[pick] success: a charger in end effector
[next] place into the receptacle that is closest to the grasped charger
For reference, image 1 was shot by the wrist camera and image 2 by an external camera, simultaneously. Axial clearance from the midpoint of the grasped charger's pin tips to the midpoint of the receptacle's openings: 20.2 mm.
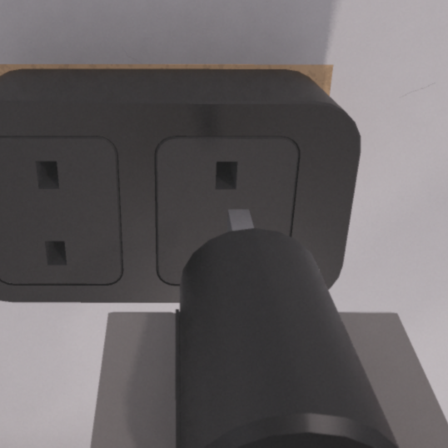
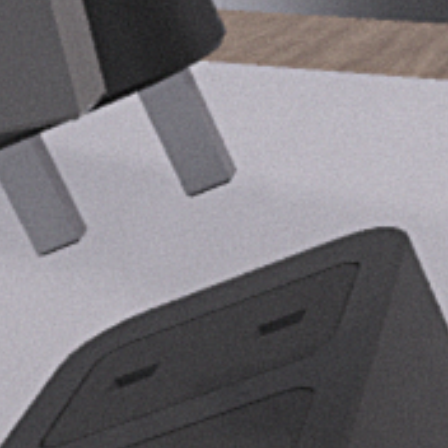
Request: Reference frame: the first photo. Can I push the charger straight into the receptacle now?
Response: Yes. It's lined up and straight, so push it straight in.
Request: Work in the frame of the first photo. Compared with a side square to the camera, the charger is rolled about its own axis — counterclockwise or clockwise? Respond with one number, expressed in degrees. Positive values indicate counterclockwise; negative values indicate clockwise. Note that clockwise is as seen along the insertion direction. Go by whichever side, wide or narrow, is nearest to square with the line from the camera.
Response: -11
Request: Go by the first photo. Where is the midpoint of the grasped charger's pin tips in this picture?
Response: (234, 268)
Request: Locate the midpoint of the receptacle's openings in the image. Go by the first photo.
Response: (224, 216)
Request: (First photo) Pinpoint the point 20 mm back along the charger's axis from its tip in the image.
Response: (249, 346)
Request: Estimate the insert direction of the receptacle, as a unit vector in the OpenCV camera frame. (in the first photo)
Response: [0.00, -0.36, 0.93]
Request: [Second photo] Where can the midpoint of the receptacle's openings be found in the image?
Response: (204, 351)
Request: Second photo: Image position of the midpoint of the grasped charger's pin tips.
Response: (138, 216)
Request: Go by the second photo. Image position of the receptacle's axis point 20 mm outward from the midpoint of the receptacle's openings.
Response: (138, 217)
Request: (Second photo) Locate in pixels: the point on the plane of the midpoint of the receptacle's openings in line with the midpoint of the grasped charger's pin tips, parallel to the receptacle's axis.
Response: (204, 351)
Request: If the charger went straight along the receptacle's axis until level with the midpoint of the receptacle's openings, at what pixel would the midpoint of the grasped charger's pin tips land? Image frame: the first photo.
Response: (224, 215)
